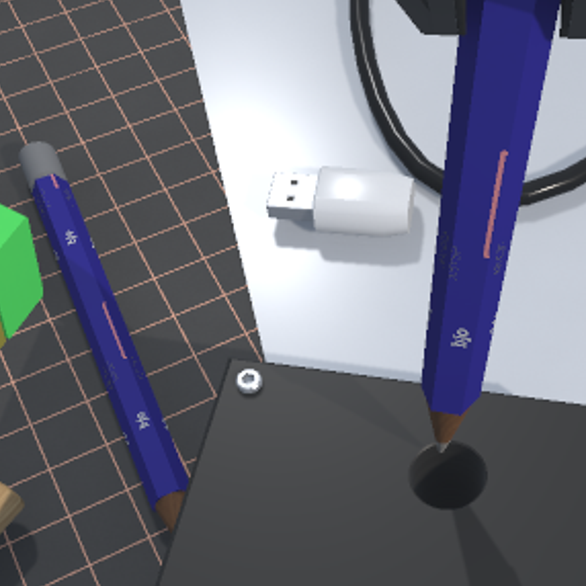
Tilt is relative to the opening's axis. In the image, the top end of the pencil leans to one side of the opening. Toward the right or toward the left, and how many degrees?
Toward the right, 5°
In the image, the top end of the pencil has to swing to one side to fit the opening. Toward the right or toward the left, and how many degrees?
Toward the left, 5°
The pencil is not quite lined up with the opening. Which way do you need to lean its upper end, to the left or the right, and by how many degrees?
To the left, 5°
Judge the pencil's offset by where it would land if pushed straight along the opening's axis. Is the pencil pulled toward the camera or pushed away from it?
pushed
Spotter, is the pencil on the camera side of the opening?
No
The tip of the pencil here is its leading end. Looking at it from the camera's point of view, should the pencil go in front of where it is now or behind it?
front
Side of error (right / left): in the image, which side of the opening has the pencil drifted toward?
Left
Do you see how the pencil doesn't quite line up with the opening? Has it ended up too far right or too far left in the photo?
It's ended up too far left.
